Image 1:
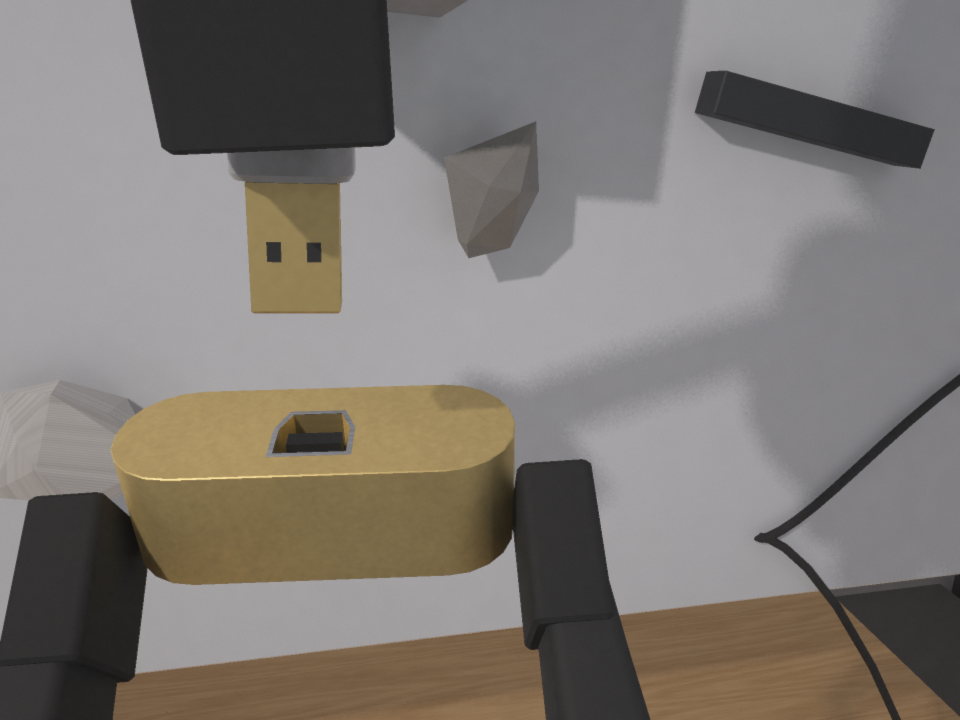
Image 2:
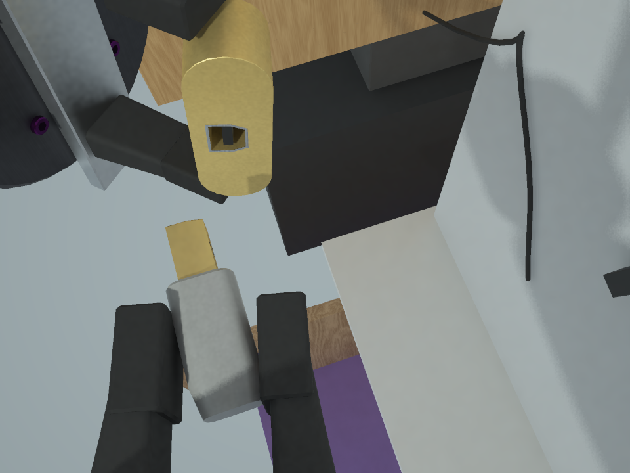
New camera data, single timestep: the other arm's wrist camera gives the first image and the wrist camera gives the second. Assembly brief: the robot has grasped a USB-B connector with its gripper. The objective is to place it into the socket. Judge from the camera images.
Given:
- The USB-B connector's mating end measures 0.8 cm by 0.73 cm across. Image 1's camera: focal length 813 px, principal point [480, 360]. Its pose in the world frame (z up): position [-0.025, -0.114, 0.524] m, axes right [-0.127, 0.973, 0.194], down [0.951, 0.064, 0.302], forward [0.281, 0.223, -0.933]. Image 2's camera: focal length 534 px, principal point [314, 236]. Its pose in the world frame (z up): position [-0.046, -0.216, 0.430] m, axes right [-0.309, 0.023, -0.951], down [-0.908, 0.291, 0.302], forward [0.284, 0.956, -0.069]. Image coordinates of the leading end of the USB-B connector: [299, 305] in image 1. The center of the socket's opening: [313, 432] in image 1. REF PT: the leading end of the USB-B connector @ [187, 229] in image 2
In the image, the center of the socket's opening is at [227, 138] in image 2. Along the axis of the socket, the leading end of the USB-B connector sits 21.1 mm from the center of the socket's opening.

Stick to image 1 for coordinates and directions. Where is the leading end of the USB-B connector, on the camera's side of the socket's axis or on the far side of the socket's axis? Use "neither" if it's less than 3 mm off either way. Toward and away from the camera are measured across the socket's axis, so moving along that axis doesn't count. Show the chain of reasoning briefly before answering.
Image 1: tip at [299, 305], socket at [313, 432]
Image 2: tip at [187, 229], socket at [227, 138]
Let g be the gap along the axis, d the offset away from image 1's camera, and s the offset to the right in image 1
s ≈ 0.4 mm
In image 1 it looks 12.3 mm out along the axis: 0.82 g + 0.57 d = 12.3
In image 2 it looks -8.3 mm across the axis (right is positive): 0.97 d + 0.26 s = -8.3
Solving: g = 21.0 mm, d = -8.7 mm
Answer: Camera's side

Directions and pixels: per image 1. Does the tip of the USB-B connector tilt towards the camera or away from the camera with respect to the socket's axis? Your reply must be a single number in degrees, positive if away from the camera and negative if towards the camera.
-13

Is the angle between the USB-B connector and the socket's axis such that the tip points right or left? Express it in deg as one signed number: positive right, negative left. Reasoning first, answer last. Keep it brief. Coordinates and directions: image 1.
Tip at [299, 305]
10 mm back along its center line: [296, 199]
If it were straight, that would be at [286, 205]
The difference has a component of 11.0 px right
At about 11.24 px/mm, that's 11.0 / 11.24 = 1.0 mm
Its tail end leans asin(1.0 / 10) = 6° that way, so its tip points left
Answer: -6

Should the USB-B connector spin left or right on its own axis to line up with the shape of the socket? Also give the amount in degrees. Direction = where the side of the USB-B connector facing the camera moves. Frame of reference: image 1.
Left, 5°

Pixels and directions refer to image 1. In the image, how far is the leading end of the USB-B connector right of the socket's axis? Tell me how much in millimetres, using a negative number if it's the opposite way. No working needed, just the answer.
0.4

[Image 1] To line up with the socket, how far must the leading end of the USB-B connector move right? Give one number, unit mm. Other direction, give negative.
-0.4
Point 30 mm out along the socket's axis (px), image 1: [279, 186]
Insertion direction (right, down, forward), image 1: [0.01, 0.86, 0.51]
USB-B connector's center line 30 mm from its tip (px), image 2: [224, 372]
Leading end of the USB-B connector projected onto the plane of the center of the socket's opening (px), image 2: [189, 145]
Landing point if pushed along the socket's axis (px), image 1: [323, 477]
